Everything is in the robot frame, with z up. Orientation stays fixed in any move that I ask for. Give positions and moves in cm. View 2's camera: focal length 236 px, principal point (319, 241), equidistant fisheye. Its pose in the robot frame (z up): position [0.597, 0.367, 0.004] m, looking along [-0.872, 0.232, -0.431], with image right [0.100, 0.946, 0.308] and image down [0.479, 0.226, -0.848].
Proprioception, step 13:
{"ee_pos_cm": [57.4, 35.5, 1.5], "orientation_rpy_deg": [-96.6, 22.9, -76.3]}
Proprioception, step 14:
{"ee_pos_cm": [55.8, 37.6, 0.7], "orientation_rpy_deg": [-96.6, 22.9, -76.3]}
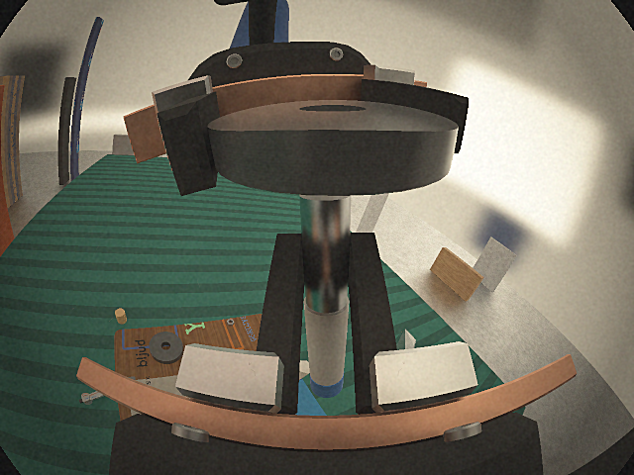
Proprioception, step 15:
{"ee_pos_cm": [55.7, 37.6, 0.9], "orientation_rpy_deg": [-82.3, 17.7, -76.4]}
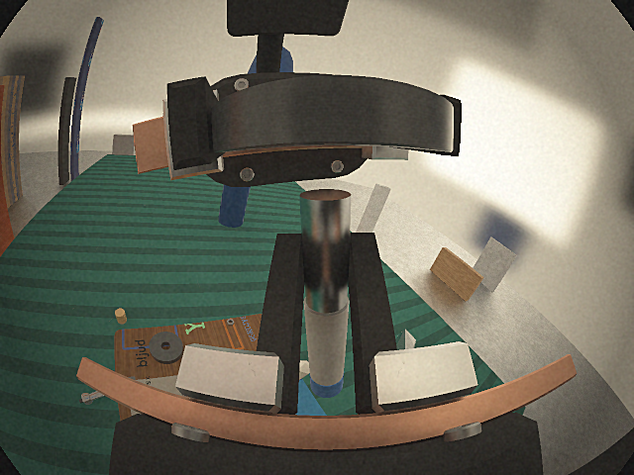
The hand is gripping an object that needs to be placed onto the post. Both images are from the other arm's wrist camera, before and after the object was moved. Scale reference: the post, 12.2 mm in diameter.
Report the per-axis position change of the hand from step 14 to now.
[-0.1, 0.0, 0.2]
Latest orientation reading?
[-82.3, 17.7, -76.4]
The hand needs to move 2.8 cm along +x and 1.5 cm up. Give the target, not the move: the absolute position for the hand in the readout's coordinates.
[58.5, 37.6, 2.4]
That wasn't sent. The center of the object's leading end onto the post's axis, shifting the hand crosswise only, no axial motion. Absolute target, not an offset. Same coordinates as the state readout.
[55.2, 37.5, 0.8]
